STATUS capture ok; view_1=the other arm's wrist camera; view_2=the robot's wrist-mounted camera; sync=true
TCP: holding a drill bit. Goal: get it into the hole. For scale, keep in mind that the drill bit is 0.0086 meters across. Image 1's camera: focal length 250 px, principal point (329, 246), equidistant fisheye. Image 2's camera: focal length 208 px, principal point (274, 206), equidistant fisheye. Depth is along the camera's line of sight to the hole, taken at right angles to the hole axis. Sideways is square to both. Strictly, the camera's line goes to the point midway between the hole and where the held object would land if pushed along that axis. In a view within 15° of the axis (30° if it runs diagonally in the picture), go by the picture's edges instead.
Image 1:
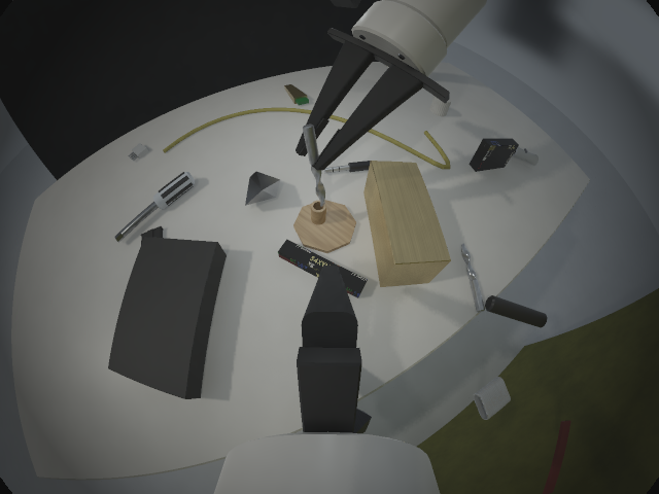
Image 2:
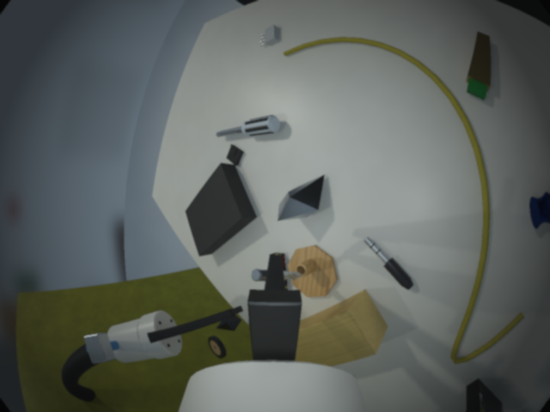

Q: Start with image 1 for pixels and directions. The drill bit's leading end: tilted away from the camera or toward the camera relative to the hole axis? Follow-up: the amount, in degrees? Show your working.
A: If it were straight, the drill bit would be seen about 39° from end-on
It's seen about 58° from end-on
Its rear end leans 58 - 39 = 19° away from the camera, so its leading end points toward the camera
Answer: Toward, 19°
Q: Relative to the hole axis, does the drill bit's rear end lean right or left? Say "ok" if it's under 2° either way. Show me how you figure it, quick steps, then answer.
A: Leading end at (322, 203)
50 mm back along its center line: (312, 151)
If it were straight, that would be at (323, 161)
The difference has a component of 11.5 px left
At about 1.33 px/mm, that's 11.5 / 1.33 = 8.6 mm
Its rear end leans asin(8.6 / 50) = 10° that way, so its leading end points right
Answer: Left
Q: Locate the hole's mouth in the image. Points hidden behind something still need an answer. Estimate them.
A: (318, 205)
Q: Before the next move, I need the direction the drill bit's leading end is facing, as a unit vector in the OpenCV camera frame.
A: [0.14, 0.73, 0.67]
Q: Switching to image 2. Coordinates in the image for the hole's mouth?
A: (300, 270)
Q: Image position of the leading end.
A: (297, 276)
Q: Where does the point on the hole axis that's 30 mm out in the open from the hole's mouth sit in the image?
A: (281, 279)
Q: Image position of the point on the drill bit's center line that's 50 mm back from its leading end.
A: (271, 275)
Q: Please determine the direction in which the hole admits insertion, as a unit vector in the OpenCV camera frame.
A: [0.64, -0.02, 0.77]
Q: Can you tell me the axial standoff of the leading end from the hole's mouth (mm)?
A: 5.7 mm
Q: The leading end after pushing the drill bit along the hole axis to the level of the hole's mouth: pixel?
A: (301, 274)
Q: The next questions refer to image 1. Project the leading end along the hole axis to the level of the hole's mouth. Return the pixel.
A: (322, 207)
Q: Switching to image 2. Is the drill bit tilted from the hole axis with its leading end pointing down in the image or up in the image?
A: Down
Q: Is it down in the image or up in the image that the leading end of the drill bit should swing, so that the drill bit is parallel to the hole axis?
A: Up
